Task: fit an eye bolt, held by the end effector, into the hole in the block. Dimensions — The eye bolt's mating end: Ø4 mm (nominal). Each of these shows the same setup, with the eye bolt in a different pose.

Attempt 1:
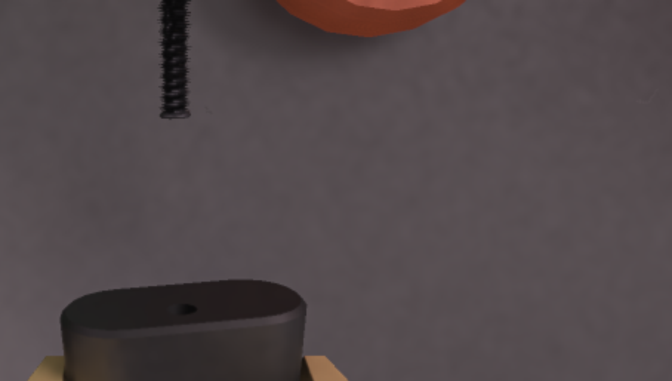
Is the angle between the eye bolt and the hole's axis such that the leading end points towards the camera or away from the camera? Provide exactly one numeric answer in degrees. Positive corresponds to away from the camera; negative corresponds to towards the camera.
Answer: 2

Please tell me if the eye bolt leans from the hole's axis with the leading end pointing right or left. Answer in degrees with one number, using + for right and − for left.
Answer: 0
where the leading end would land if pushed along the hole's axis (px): (177, 306)

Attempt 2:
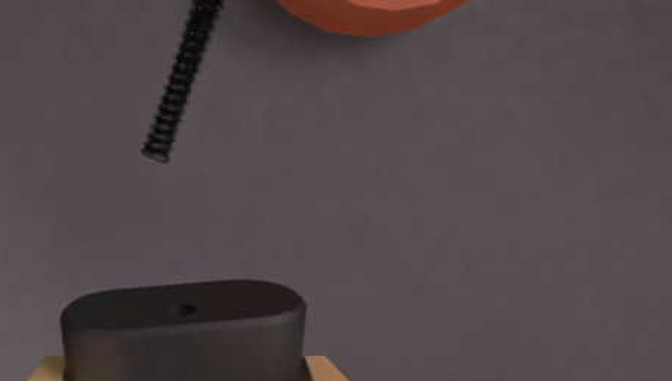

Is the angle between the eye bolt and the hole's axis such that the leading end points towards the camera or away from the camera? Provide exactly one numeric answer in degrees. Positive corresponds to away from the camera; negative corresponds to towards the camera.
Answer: 1

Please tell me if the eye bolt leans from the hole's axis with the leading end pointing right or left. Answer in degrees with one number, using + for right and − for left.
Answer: -22
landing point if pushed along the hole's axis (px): (158, 307)

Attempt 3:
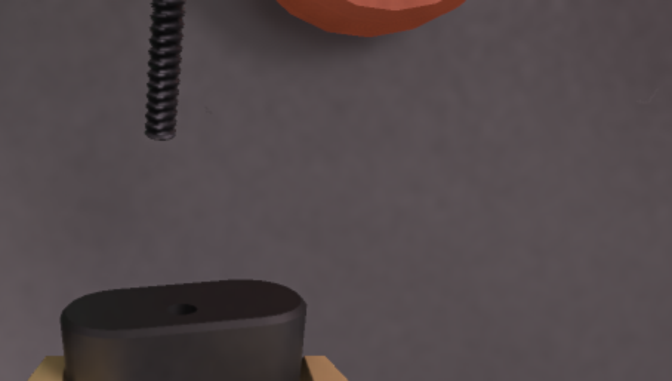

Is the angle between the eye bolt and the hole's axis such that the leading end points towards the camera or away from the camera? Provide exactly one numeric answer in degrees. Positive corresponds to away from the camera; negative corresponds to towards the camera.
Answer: 14

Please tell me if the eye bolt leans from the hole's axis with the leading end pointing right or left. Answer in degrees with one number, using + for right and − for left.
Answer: -5
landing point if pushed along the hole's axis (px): (163, 308)

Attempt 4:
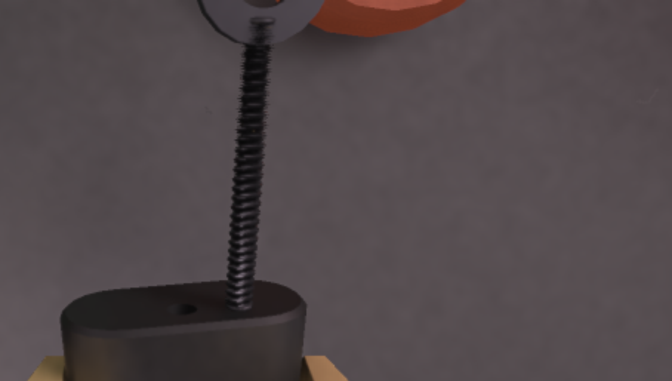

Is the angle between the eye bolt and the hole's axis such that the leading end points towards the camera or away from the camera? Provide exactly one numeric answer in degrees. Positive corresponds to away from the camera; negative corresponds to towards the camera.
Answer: 1

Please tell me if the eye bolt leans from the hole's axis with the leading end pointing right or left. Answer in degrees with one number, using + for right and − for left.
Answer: -2
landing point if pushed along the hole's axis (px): (238, 308)

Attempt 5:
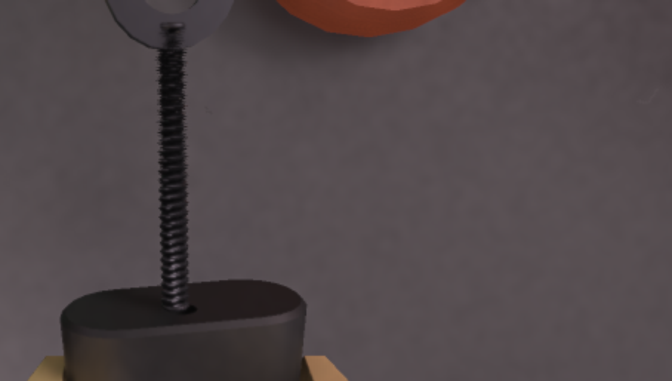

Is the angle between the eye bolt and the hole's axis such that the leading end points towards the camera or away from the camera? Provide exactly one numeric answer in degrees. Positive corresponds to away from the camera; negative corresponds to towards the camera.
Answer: -1

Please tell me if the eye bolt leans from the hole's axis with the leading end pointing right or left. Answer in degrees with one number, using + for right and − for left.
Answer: 0
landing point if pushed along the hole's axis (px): (175, 308)

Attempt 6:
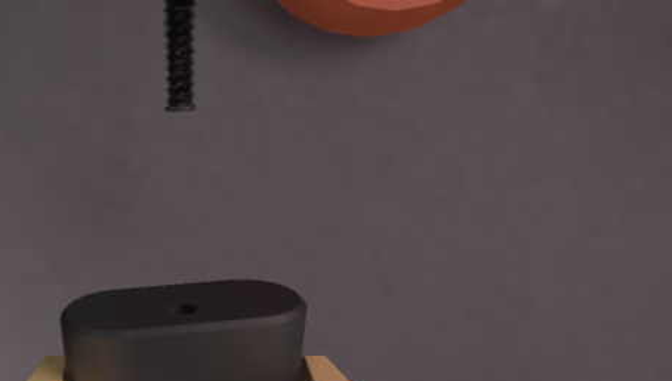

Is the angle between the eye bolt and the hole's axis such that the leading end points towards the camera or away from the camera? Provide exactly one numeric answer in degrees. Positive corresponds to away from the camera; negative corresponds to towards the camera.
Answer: 0

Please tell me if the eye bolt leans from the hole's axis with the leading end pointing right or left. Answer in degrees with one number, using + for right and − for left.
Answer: 0
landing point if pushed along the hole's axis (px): (181, 309)

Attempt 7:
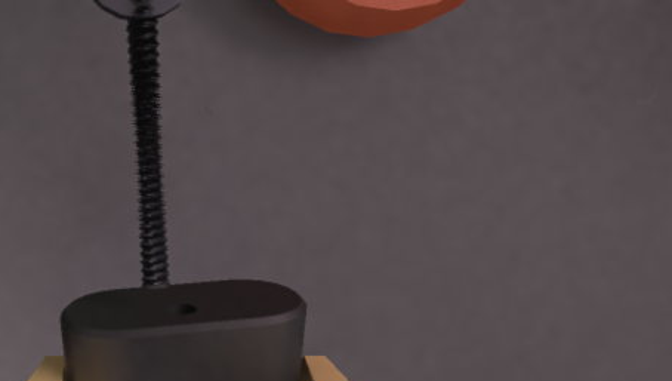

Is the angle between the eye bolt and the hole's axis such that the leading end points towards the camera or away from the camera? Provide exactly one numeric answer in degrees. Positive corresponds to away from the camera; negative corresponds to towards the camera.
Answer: -6

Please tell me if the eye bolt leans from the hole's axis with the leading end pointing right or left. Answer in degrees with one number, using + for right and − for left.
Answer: 2
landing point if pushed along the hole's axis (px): (156, 311)

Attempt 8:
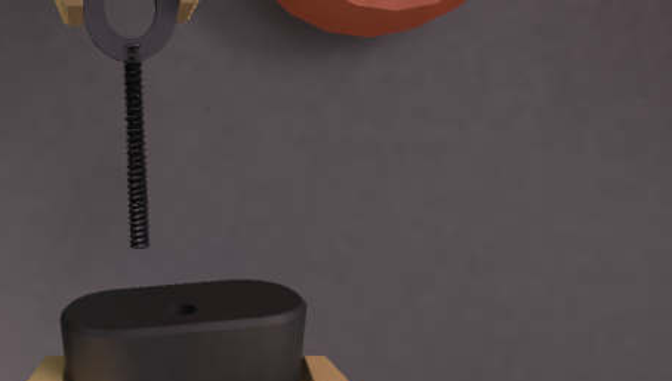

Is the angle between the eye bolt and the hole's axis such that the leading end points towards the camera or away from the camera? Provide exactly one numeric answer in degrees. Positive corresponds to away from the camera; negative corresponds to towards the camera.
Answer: 0

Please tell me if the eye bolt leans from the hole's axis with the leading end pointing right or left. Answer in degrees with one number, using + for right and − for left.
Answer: 0
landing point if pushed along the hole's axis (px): (140, 247)
